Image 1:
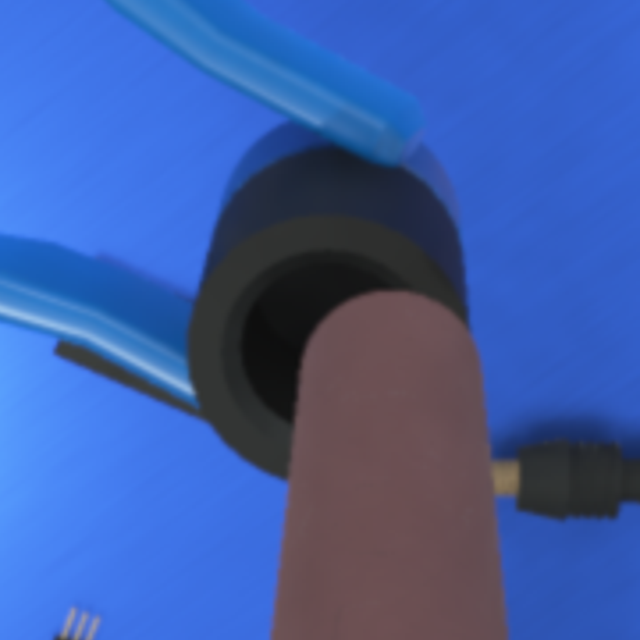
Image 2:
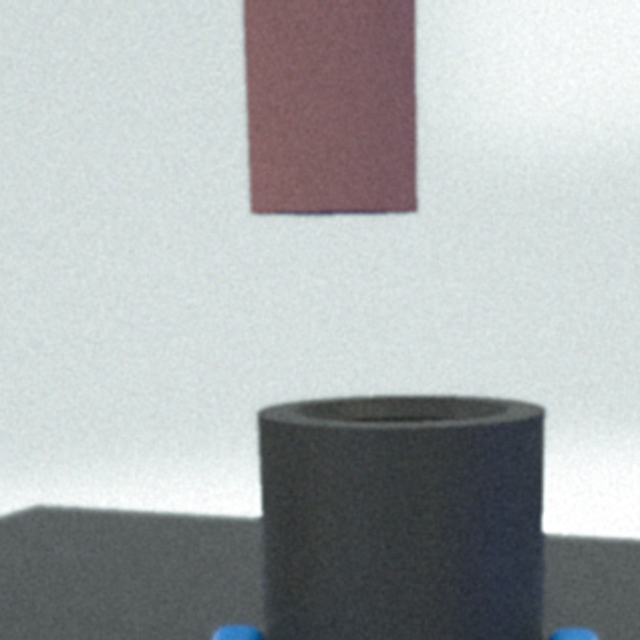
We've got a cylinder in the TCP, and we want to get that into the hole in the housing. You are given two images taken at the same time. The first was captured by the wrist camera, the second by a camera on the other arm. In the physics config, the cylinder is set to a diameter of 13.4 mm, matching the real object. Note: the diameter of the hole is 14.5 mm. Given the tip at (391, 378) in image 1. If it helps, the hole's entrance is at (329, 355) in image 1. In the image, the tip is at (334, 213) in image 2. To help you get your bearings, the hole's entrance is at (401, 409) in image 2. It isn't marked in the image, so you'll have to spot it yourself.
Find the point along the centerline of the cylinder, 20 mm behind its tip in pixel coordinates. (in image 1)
(391, 478)
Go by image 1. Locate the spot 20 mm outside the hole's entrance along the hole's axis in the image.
(321, 443)
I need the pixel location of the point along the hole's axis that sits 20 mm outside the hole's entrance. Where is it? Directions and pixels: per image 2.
(398, 148)
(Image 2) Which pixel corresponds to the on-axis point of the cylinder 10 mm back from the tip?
(331, 81)
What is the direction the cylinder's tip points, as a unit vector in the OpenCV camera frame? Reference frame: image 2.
[0.01, 0.98, 0.21]
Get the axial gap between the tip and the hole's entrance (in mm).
15 mm
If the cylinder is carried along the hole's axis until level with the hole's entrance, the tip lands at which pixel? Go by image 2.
(338, 405)
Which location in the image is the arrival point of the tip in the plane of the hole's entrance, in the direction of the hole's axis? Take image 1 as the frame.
(392, 315)
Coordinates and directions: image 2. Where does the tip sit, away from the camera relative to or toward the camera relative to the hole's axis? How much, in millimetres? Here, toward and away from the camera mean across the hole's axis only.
Away, 3 mm
